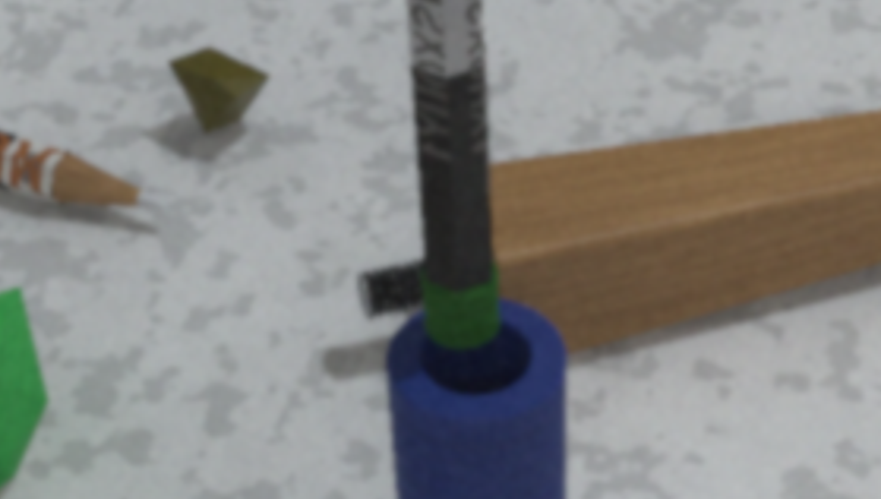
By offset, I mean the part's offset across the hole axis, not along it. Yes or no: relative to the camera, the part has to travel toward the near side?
Yes
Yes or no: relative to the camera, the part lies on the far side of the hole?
Yes
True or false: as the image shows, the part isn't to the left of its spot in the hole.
False
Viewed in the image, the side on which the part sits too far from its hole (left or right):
Left
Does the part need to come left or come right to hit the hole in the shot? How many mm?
Right, 1.5 mm
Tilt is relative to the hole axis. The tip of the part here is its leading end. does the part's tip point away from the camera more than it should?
no
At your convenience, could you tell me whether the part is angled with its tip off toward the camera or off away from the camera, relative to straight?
Toward
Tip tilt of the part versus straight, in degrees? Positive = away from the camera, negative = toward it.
-2°
